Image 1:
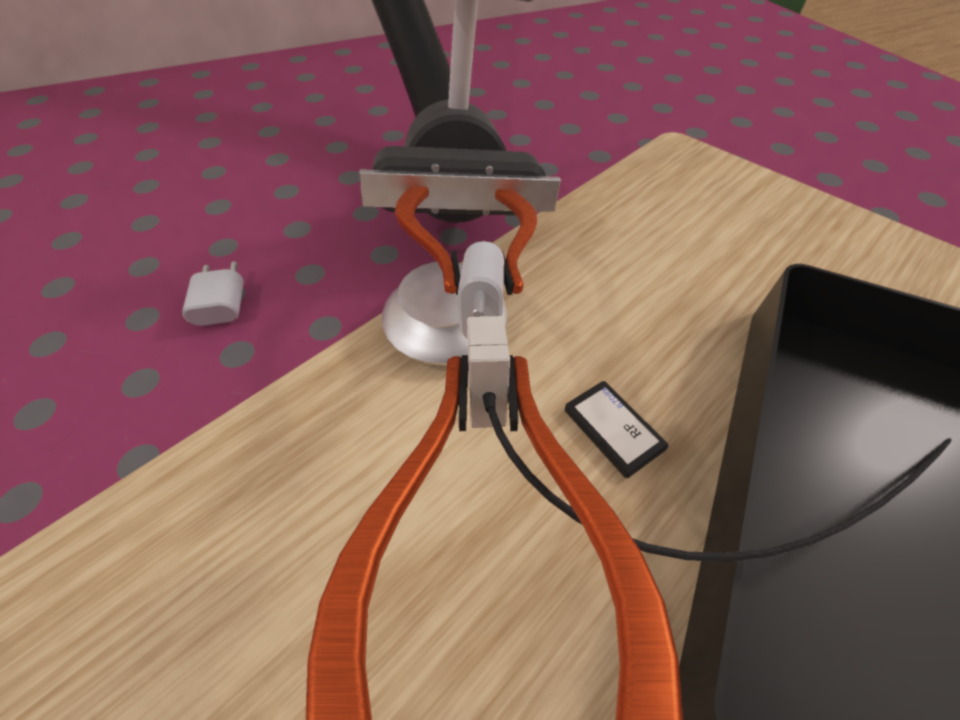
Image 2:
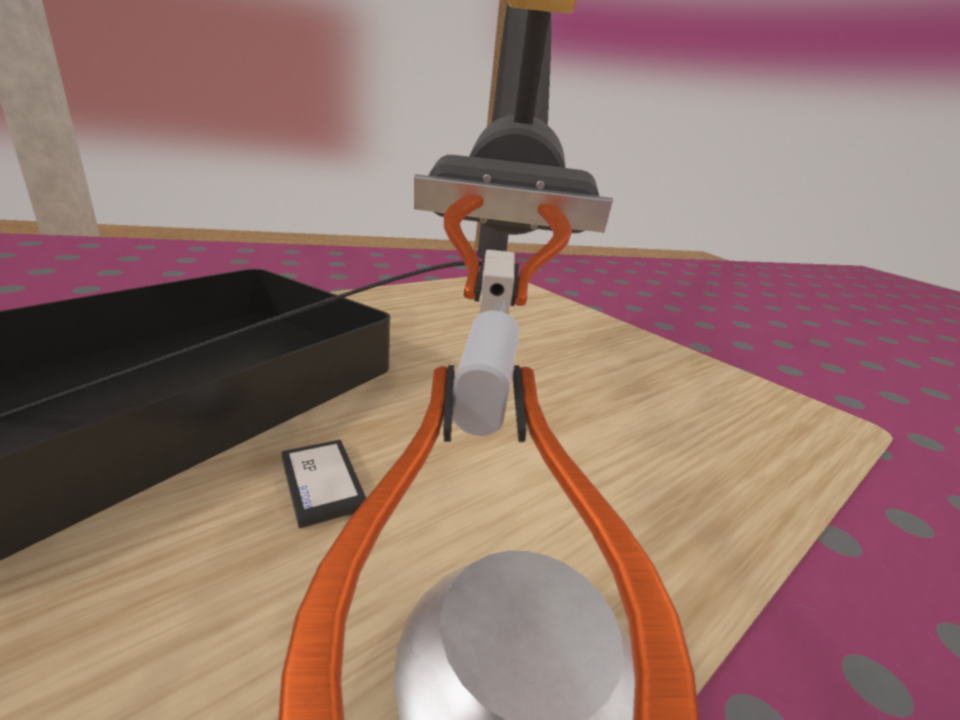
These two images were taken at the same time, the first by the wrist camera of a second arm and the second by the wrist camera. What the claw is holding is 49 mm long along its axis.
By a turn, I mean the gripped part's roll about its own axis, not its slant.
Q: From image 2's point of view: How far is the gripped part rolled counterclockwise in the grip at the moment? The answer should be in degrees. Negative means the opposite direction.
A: -5

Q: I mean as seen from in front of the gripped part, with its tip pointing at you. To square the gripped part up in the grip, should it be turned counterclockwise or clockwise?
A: clockwise
